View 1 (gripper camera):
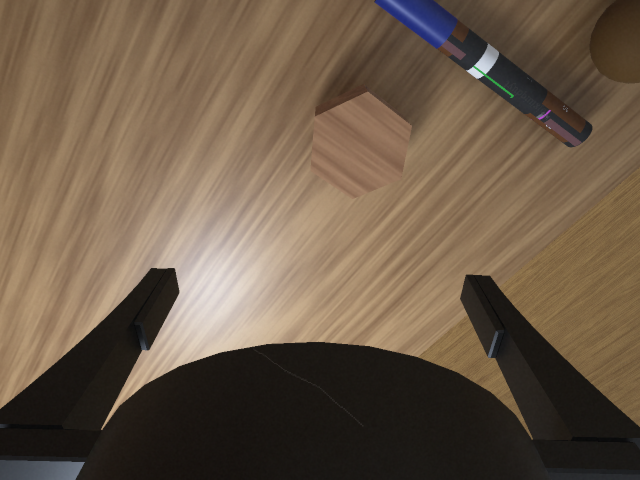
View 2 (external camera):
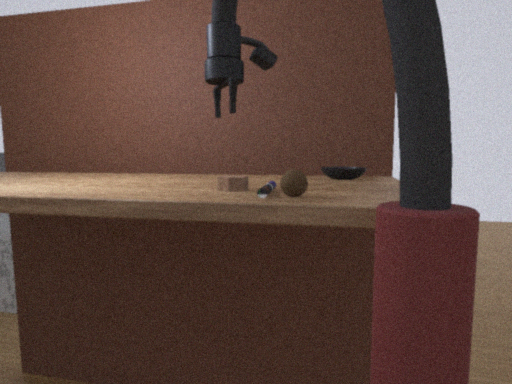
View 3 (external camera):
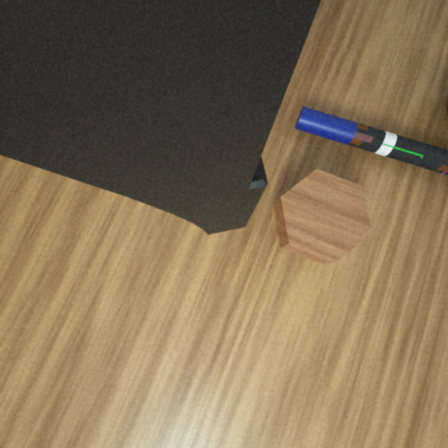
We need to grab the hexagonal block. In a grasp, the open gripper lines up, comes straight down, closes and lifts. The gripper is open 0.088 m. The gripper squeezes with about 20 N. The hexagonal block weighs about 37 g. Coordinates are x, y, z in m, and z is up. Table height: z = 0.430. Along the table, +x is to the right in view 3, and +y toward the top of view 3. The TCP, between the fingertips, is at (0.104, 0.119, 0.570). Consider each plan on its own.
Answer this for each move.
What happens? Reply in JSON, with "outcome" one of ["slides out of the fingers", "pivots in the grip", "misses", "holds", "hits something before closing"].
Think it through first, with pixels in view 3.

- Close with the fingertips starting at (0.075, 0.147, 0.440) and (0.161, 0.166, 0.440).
Open fingertips: (247, 197) and (369, 172)
Their height above the table: 0.010 m
Way in: clear.
The fingers overlap it by 0.016 m from their tips.
They meet a corner or a slope.
That's too steep for friction to hold.
Answer: {"outcome": "slides out of the fingers"}

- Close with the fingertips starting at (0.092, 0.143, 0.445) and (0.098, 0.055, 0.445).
Open fingertips: (275, 202) and (289, 340)
Their height above the table: 0.015 m
Way in: a finger hits the hexagonal block at (285, 196).
Answer: {"outcome": "hits something before closing"}

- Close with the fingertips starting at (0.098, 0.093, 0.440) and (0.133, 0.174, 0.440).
Open fingertips: (285, 276) and (330, 160)
Their height above the table: 0.010 m
Way in: clear.
The fingers overlap it by 0.016 m from their tips.
Width at the pads: 0.051 m
Once gripped, the pads press on it head-on.
Weight: about 37 g
Center of mass: (318, 218), 0.006 m horizontally from the middle of where it's gripped
The pads can hold that.
Answer: {"outcome": "holds"}

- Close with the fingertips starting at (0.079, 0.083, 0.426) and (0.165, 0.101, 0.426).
Open fingertips: (253, 291) and (373, 264)
Their height above the table: -0.004 m
Way in: a finger hits the table at (376, 257).
Answer: {"outcome": "hits something before closing"}

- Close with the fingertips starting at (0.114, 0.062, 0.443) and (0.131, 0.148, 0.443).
Open fingertips: (313, 327) and (331, 194)
Their height above the table: 0.013 m
Way in: a finger hits the hexagonal block at (332, 187).
Answer: {"outcome": "hits something before closing"}
